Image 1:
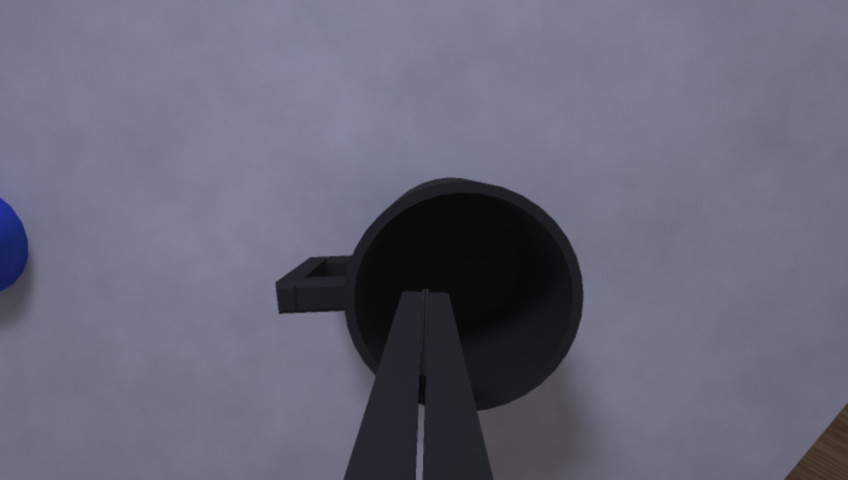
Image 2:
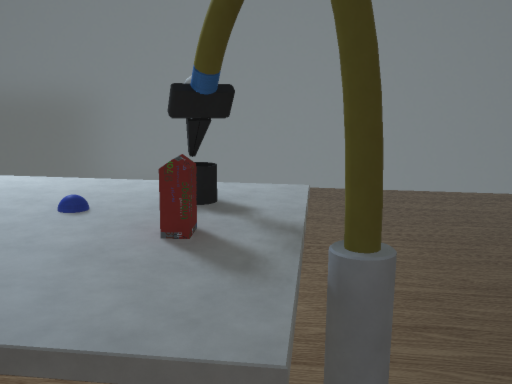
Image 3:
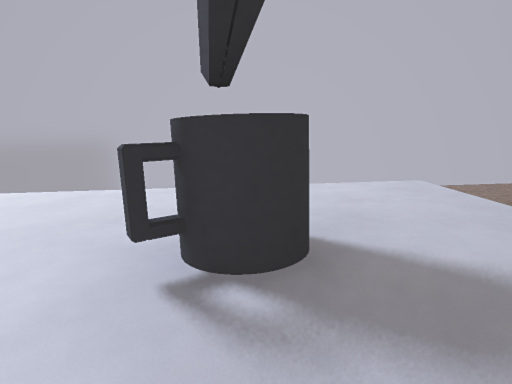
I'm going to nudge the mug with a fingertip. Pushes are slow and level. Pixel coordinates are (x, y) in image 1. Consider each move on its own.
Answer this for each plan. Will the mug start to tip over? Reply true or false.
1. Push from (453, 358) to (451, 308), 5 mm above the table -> false
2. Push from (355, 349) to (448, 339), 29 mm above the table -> false
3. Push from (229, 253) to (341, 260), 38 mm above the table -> false
